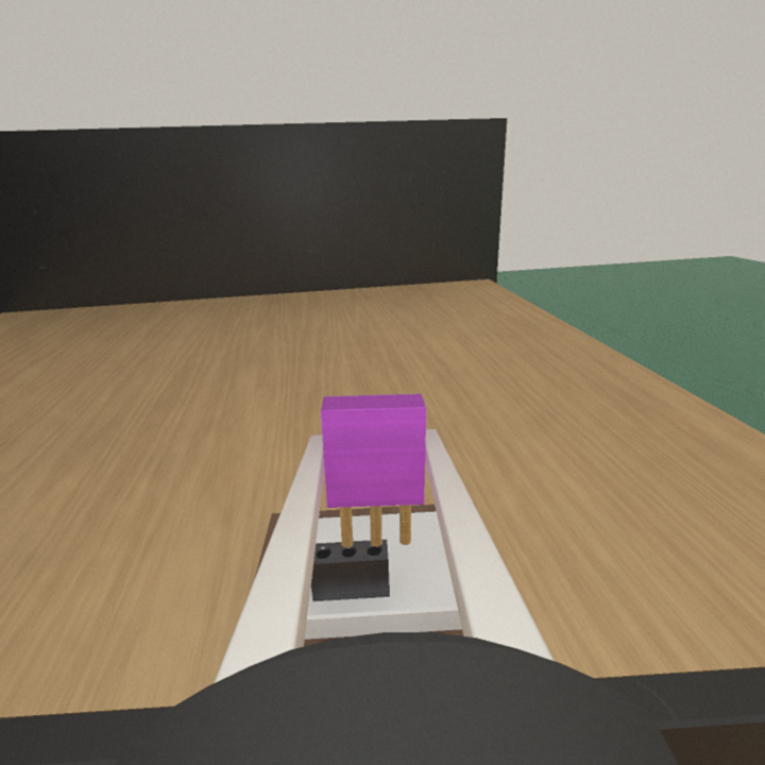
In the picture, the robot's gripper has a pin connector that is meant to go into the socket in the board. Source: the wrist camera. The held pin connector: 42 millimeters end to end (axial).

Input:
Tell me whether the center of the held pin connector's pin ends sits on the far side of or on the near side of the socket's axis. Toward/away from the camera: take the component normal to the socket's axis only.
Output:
Near side
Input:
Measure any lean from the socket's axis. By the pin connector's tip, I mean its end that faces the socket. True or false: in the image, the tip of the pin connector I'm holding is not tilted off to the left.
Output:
False
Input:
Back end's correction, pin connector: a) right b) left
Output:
b
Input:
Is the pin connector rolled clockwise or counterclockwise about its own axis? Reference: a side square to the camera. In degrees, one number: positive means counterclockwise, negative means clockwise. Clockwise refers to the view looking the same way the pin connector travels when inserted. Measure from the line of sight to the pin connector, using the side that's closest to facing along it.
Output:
+1
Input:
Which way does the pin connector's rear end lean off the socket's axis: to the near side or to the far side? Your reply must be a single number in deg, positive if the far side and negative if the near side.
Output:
+3
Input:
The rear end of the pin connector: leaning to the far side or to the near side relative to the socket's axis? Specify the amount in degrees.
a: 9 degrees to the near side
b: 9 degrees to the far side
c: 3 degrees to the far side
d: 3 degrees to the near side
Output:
c
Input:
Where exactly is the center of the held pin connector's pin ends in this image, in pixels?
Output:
(376, 542)
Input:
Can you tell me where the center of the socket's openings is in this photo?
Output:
(348, 551)
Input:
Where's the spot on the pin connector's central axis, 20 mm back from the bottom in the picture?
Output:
(375, 480)
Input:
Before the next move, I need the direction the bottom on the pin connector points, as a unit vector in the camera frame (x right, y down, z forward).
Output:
[0.01, 0.94, 0.35]
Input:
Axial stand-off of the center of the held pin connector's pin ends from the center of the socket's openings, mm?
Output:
15 mm
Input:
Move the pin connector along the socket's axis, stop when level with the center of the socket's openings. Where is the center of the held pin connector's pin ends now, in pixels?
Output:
(378, 582)
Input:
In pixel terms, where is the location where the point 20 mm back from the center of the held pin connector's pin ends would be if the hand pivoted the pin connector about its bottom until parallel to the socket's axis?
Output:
(373, 482)
